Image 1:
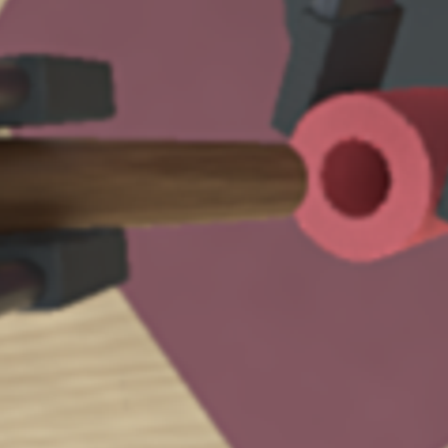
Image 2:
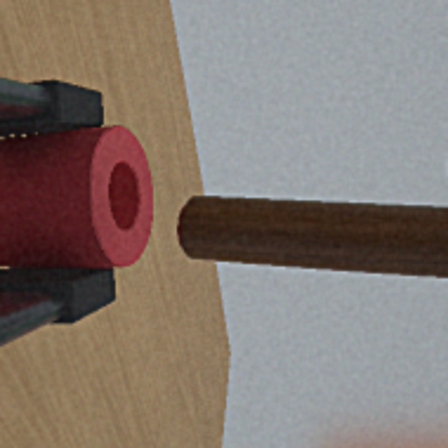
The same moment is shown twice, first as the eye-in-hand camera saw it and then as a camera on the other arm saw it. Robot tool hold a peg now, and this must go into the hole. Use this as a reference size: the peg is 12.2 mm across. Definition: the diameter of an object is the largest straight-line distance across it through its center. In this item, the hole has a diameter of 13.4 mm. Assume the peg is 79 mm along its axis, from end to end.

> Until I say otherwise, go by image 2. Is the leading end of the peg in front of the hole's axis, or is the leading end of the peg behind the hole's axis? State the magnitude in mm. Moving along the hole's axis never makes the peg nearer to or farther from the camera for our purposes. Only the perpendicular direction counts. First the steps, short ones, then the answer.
Image 2: leading end at (187, 226), hole at (125, 195)
Image 1: leading end at (283, 180), hole at (354, 178)
Let g be the gap along the axis, d the offset away from image 2's camera, and s the offset downward in image 2
s ≈ 6.5 mm
In image 2 it looks 11.4 mm out along the axis: 0.9 g + 0.44 d - 0.01 s = 11.4
In image 1 it looks -2.3 mm across the axis (down is positive): 0.76 d - 0.65 s = -2.3
Solving: g = 11.5 mm, d = 2.5 mm
Final answer: Behind, 2.5 mm
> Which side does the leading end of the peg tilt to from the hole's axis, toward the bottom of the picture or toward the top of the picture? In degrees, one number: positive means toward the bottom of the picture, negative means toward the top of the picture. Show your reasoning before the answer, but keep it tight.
Leading end at (187, 226)
30 mm back along its center line: (342, 236)
If it were straight, that would be at (344, 219)
The difference has a component of 16.8 px toward the bottom of the picture
At about 5.67 px/mm, that's 16.8 / 5.67 = 3.0 mm
Its back end leans asin(3.0 / 30) = 6° that way, so its leading end points toward the top of the picture
Final answer: -6
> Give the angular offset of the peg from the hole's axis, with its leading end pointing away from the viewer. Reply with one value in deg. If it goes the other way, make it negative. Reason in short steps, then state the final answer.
If it were straight, the peg would be seen about 69° from end-on
It's seen about 66° from end-on
Its back end leans 69 - 66 = 3° toward the viewer, so its leading end points away from the viewer
Final answer: 3
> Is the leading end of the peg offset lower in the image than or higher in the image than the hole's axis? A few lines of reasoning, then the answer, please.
Leading end at (187, 226), hole at (125, 195)
Gap along the axis ≈ 11.5 mm
Pushed straight in, it lands at (132, 228)
Its miss has a component of 33.2 px toward the bottom of the picture
Scale that way ≈ 5.13 px/mm
Offset = 33.2 / 5.13 = 6.5 mm
Final answer: Lower
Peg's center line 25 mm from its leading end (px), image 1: (183, 182)
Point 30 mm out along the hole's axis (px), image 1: (257, 200)
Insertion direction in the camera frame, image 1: [0.60, -0.06, 0.80]
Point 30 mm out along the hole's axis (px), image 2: (276, 186)
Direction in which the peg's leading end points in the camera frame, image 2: [-0.88, -0.03, 0.47]
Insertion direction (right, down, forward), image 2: [-0.91, 0.07, 0.42]
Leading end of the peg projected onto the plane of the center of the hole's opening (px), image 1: (318, 172)
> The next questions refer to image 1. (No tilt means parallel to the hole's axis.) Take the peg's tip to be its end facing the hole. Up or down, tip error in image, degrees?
Down 6°
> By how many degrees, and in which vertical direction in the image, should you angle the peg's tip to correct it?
6° up
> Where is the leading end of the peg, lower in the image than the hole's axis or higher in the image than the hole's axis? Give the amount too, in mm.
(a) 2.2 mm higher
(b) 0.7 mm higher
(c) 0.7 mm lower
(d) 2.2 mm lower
a
